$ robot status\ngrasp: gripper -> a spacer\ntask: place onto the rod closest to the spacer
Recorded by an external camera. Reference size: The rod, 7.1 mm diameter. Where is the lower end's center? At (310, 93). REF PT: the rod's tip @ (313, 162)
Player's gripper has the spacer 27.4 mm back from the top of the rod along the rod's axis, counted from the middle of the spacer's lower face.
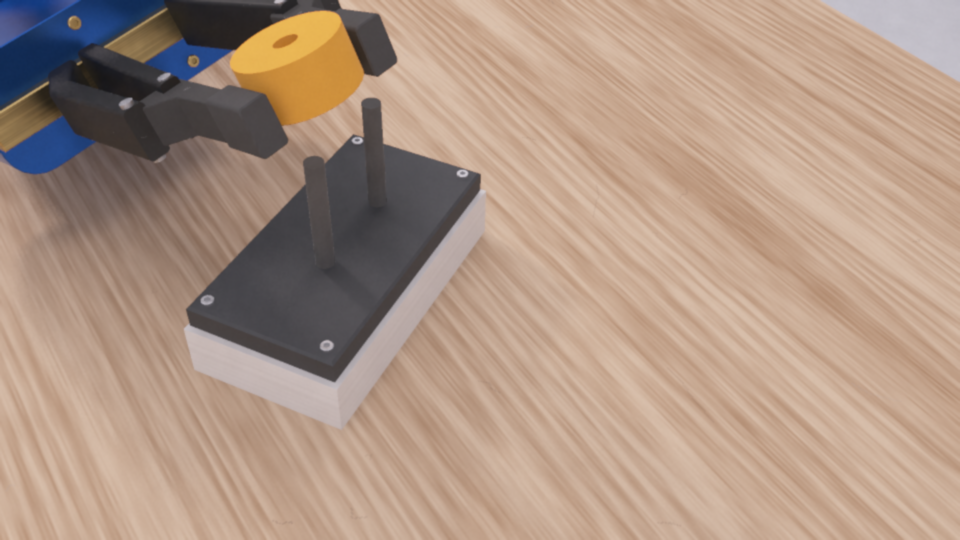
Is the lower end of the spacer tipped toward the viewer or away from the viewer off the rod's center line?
toward
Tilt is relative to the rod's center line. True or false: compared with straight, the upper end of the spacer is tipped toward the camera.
False
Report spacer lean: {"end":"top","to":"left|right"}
{"end":"top","to":"left"}
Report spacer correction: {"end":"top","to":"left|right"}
{"end":"top","to":"right"}
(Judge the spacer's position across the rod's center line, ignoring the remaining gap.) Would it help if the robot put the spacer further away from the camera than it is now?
Yes
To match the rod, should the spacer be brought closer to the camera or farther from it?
Farther
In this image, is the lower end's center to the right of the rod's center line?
yes
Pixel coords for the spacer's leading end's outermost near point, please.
(310, 119)
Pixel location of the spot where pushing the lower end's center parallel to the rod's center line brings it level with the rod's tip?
(318, 163)
